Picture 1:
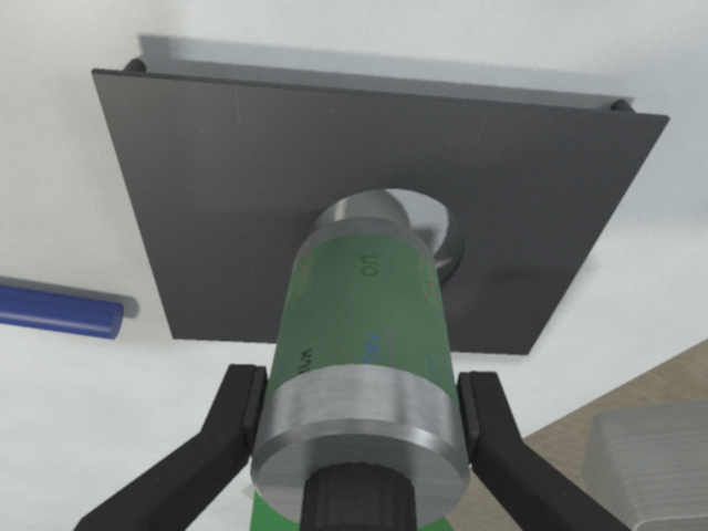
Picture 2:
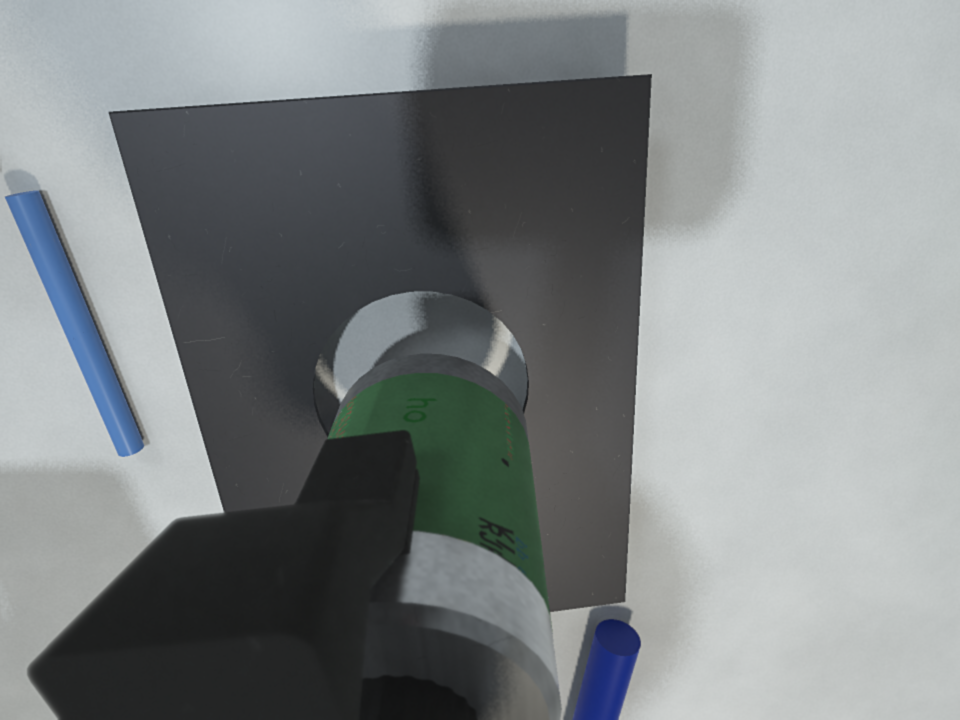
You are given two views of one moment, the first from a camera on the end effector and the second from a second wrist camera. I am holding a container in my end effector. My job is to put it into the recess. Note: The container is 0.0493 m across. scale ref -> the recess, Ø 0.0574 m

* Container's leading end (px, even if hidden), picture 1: (364, 273)
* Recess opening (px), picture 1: (384, 254)
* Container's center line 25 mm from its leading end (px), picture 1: (363, 324)
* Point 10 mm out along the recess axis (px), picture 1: (386, 274)
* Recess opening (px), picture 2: (423, 393)
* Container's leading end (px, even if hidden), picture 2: (432, 434)
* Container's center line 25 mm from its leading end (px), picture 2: (424, 498)
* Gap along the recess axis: 9 mm
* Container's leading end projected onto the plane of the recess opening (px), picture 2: (430, 417)
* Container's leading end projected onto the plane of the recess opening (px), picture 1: (364, 255)
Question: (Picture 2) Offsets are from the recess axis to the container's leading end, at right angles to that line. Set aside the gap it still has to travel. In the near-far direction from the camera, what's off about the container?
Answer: It's too far from the camera.
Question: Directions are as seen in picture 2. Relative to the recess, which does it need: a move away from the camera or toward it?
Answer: toward
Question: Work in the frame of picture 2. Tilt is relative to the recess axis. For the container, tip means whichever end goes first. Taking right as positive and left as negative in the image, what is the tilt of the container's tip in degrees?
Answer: 6°
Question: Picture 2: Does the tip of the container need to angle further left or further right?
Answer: Further left
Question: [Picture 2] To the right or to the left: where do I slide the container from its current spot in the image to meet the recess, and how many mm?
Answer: To the left, 2 mm
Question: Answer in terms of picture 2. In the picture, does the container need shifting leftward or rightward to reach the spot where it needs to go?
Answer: It needs shifting leftward.
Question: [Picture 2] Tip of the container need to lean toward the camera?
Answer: No
